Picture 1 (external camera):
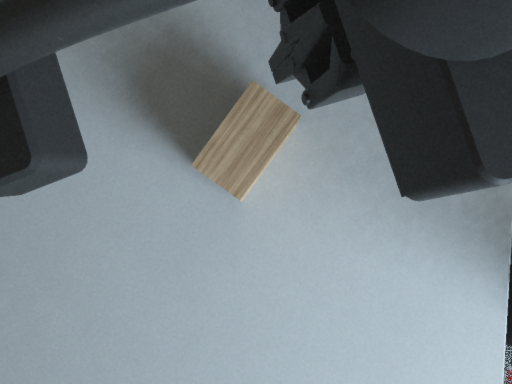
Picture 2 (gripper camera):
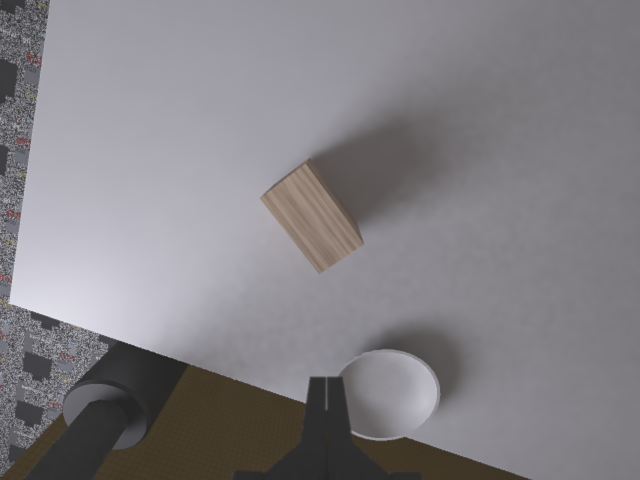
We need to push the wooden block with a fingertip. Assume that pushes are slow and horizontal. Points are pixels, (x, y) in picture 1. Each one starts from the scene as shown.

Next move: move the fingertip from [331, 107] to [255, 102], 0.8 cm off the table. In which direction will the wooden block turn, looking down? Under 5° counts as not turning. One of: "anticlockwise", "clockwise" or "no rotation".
anticlockwise

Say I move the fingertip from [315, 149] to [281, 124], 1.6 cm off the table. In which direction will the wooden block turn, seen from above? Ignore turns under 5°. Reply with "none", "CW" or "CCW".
CCW

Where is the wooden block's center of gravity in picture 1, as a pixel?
[246, 145]
